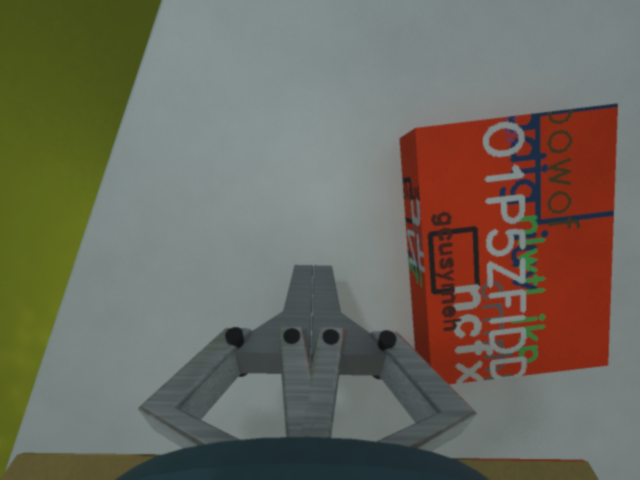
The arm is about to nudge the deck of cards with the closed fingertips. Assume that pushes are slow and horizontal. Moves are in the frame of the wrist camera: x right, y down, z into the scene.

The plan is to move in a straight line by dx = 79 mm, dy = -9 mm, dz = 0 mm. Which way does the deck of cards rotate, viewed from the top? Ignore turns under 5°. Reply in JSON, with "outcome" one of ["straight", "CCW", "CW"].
{"outcome": "straight"}

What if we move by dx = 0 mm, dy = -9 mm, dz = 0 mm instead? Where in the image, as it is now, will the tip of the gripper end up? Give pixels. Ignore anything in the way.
(313, 251)
